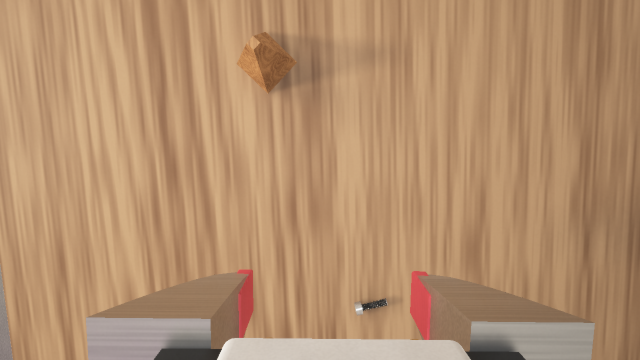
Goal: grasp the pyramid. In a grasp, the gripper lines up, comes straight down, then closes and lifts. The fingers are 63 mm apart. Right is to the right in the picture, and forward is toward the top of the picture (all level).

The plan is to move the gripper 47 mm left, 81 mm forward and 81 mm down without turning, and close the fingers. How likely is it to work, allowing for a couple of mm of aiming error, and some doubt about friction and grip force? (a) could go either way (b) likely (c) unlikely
c
